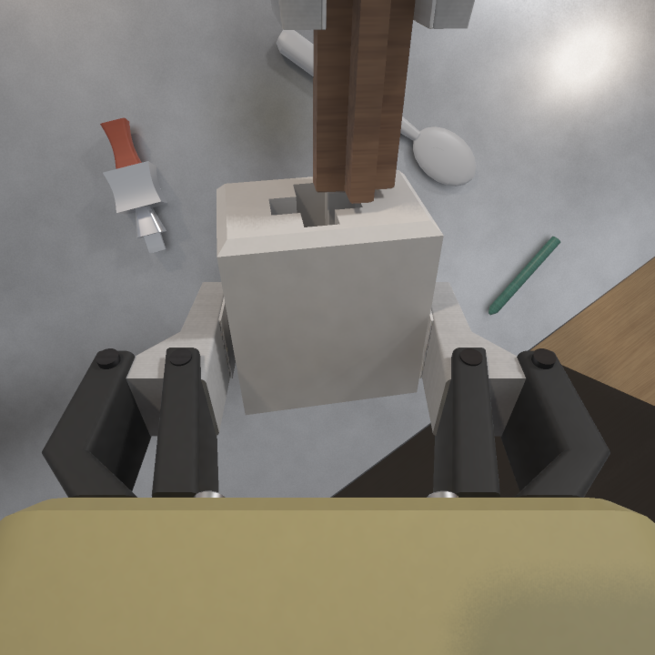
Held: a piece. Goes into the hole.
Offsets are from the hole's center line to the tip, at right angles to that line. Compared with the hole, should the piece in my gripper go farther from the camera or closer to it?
It should go closer to the camera.
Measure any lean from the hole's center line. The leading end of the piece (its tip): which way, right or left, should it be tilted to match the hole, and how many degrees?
Right, 2°
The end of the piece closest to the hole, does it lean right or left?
It leans left.
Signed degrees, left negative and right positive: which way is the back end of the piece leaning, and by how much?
+2°
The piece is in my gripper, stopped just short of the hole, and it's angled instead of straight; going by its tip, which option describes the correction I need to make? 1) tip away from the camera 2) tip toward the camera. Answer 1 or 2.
1
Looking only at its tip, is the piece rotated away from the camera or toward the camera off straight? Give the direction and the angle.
Toward the camera, 2°
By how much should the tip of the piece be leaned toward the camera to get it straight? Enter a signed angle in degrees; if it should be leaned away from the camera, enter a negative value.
-2°
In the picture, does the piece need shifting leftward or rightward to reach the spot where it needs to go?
It needs shifting leftward.
